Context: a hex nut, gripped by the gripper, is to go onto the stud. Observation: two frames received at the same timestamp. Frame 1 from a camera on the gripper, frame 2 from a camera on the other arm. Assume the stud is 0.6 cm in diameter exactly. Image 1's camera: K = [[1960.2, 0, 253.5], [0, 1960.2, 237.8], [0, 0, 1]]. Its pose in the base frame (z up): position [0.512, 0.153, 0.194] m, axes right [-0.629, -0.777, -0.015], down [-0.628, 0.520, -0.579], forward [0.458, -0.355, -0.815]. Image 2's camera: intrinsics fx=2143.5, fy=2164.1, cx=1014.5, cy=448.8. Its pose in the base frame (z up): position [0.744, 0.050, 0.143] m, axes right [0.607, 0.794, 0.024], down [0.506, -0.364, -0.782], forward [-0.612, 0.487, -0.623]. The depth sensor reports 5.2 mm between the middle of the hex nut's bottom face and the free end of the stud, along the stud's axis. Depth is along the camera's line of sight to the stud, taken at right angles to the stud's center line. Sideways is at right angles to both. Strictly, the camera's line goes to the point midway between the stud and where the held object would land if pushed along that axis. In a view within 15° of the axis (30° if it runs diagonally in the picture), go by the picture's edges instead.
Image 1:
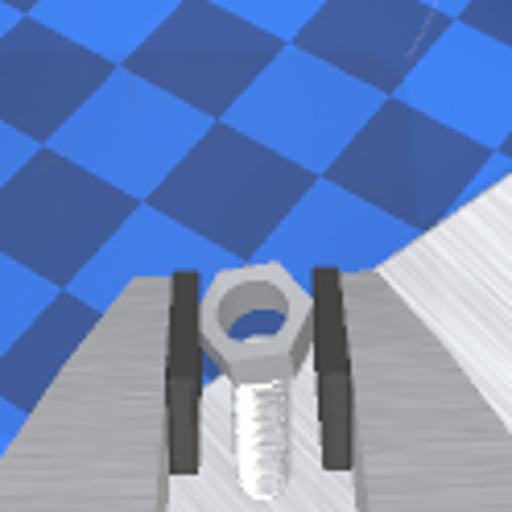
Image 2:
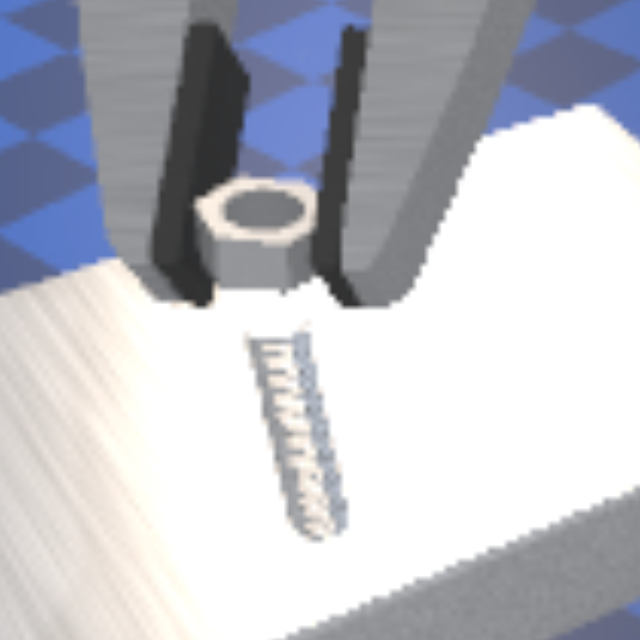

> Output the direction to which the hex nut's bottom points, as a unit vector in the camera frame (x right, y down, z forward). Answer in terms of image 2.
[-0.16, 0.79, 0.59]
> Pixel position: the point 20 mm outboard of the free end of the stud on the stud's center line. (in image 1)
(258, 238)
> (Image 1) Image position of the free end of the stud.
(260, 360)
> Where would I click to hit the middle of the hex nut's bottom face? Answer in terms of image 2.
(266, 262)
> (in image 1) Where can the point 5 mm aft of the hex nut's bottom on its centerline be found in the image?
(252, 311)
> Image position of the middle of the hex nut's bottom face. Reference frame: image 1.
(261, 339)
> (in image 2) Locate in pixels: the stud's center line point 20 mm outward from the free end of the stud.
(227, 111)
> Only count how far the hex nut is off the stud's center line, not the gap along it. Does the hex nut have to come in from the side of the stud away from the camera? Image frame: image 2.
Yes
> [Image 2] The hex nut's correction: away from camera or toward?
Toward the camera.
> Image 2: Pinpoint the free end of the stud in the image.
(275, 320)
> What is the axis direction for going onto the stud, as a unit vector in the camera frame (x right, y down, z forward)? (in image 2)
[-0.02, 0.78, 0.62]
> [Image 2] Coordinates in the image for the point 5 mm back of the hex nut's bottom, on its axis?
(263, 210)
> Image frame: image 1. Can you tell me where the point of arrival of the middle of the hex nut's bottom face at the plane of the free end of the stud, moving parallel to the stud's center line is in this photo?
(262, 368)
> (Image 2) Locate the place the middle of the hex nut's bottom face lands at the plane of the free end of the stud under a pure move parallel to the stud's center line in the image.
(277, 313)
